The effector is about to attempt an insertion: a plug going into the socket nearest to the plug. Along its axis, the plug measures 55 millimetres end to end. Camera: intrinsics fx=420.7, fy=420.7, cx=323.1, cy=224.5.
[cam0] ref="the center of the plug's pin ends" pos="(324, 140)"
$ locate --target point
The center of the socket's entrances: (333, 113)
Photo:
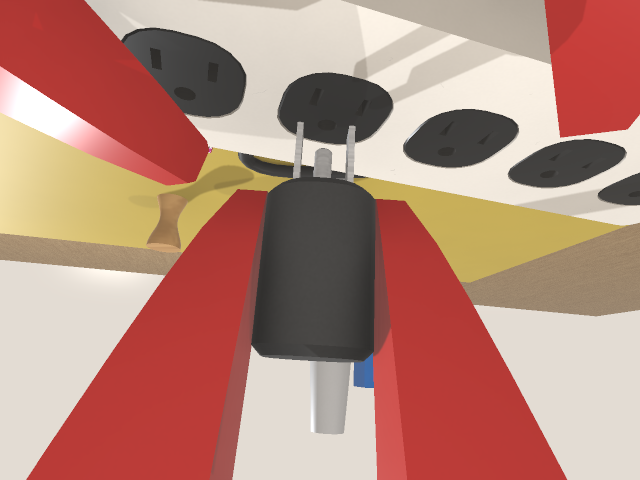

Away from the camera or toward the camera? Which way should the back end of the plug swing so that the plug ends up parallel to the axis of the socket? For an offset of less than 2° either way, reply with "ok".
ok

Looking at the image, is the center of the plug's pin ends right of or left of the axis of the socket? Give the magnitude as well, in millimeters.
Left, 2 mm

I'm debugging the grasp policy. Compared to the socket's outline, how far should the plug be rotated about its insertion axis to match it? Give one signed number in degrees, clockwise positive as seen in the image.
14°

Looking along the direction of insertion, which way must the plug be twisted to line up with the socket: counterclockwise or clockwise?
clockwise

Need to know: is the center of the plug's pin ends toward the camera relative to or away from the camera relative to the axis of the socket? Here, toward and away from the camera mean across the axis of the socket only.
Away

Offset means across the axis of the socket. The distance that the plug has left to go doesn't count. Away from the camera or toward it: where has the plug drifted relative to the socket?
Away from it

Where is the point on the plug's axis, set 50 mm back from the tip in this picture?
(313, 335)

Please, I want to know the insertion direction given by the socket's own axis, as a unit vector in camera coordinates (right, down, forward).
[0.05, -0.94, 0.34]

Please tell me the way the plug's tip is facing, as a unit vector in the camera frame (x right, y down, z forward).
[0.05, -0.94, 0.34]

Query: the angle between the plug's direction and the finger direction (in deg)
22°

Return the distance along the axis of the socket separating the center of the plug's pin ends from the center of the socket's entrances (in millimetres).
8 mm

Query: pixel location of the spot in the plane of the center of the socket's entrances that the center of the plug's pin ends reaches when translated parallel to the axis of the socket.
(326, 115)

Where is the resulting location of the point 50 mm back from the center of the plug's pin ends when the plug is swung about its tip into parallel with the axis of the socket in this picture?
(313, 335)
